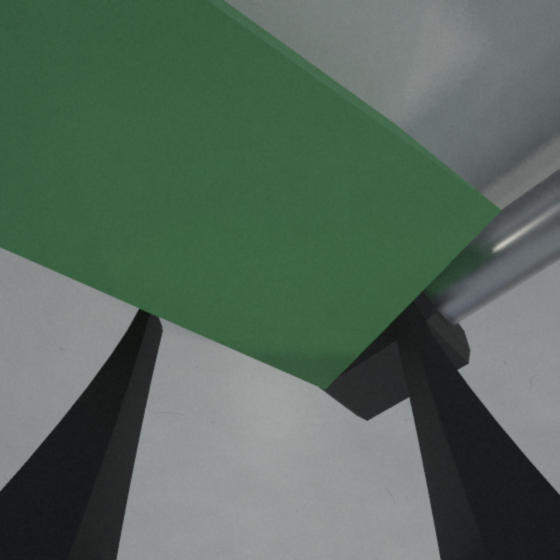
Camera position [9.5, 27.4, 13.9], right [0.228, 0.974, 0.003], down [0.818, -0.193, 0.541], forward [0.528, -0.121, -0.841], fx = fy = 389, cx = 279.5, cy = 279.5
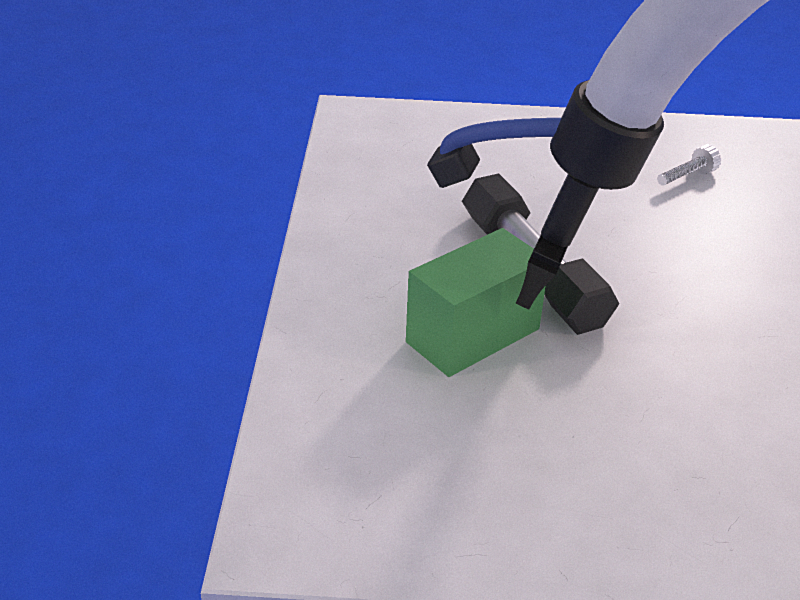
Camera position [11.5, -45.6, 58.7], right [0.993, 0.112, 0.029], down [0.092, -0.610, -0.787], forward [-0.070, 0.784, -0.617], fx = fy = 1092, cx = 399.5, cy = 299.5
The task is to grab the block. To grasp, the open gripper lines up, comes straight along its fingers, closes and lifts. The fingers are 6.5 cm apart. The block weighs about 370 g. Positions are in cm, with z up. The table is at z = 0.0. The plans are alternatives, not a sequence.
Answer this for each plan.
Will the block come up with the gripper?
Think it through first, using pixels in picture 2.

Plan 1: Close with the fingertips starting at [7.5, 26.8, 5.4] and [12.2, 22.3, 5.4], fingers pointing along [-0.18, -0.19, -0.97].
Open fingertips: [430, 267] and [485, 306]
Their height above the table: 5.4 cm
Way in: a finger hits the block at [496, 281].
Answer: No

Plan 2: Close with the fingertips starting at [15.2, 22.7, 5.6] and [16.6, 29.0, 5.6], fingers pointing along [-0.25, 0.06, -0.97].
Open fingertips: [522, 305] and [542, 260]
Their height above the table: 5.6 cm
Way in: clear.
The fingers overlap it by 1.9 cm from their tips.
They meet a corner or a slope.
That's too steep for friction to hold.
Answer: No
